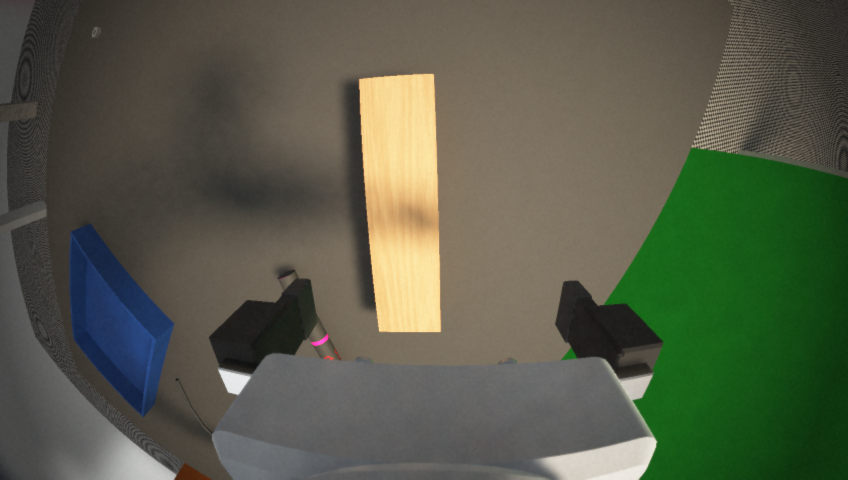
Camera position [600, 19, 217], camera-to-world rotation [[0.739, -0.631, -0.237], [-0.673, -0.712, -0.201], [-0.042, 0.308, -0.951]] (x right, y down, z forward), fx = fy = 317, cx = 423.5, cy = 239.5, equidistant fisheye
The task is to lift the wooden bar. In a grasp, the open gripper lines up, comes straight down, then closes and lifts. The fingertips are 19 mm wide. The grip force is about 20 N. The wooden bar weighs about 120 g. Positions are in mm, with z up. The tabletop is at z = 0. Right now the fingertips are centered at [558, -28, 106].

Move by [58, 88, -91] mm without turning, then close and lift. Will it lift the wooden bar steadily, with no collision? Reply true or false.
true

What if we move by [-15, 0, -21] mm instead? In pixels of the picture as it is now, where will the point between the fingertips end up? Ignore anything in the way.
[413, 301]

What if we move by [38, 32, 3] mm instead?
[456, 183]

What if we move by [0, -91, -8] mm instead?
[544, 400]

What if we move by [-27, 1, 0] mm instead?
[388, 339]

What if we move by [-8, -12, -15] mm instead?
[440, 316]

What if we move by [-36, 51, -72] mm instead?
[339, 225]

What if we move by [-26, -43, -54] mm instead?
[451, 330]

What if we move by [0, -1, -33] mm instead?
[438, 274]
